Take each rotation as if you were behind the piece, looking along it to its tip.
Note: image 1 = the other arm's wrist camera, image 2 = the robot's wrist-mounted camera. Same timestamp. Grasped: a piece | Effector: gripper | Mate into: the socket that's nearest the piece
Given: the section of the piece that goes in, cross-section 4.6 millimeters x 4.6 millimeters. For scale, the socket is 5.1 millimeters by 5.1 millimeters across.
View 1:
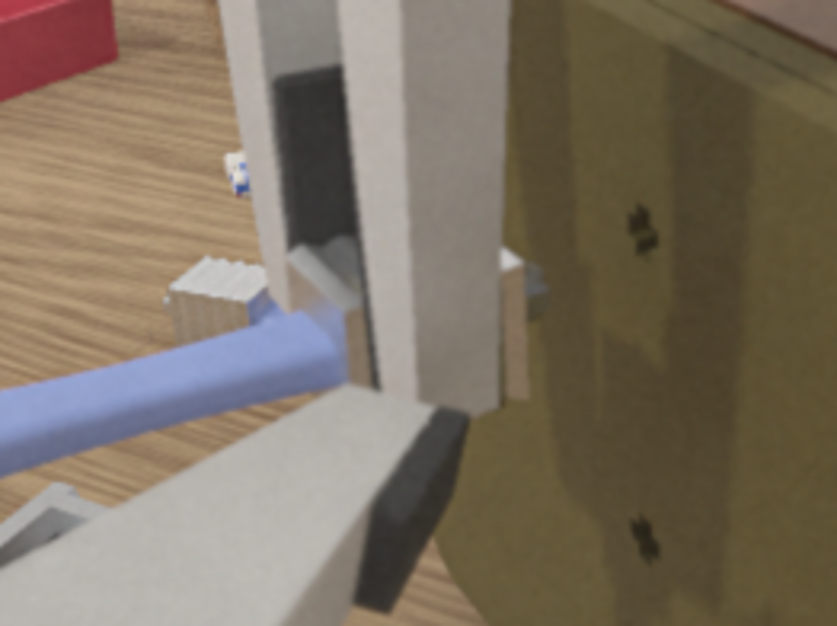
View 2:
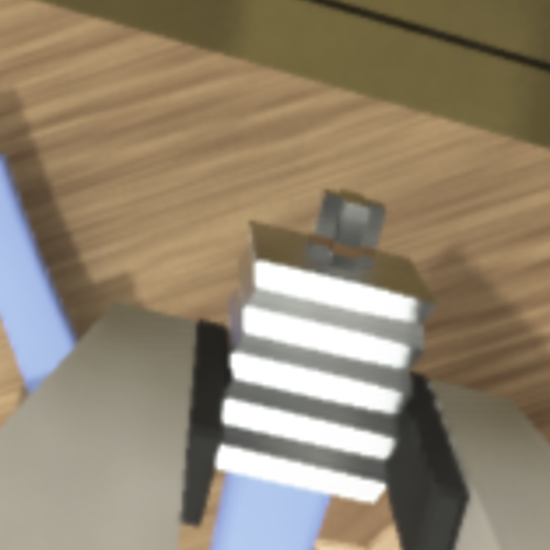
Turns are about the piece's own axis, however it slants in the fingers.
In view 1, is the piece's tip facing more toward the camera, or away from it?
Away
